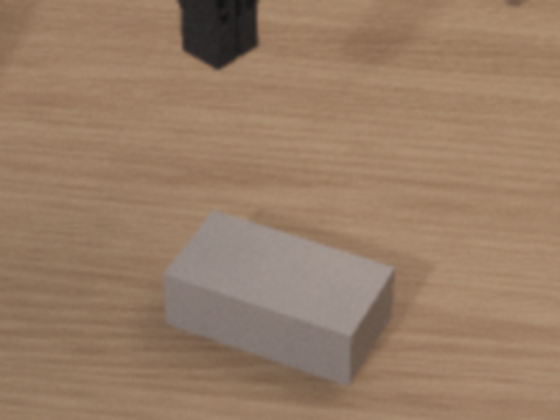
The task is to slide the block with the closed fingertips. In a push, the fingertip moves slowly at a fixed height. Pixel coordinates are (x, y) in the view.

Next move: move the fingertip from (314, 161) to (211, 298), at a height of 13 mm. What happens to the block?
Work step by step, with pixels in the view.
In the view, it goes mostly down.
The center of mass is at (279, 295).
The push's line passes left of the center of mass.
Pushing down, left of the center of mass, turns it counterclockwise.
Answer: It slides, and turns counterclockwise by about 55° (seen from above).
